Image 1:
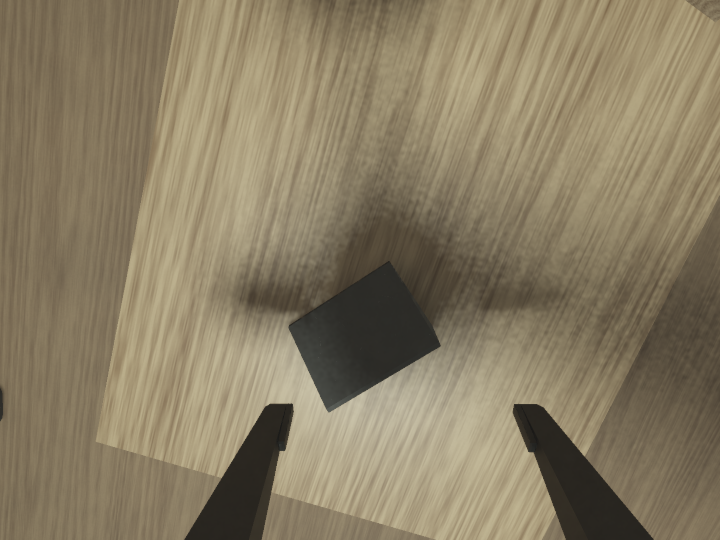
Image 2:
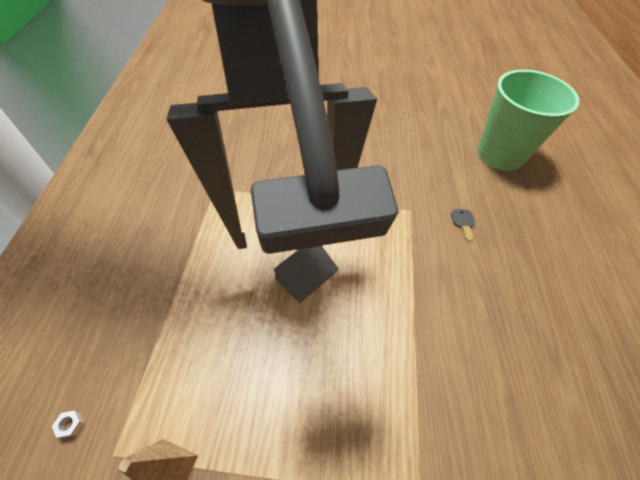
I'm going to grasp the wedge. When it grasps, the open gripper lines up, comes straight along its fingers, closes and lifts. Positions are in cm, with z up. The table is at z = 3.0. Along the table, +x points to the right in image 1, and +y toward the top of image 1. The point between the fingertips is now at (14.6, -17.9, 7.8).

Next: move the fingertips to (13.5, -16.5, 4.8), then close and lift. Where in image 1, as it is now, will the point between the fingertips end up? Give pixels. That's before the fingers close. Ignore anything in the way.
(371, 333)

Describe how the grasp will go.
It slips out as the fingers close.
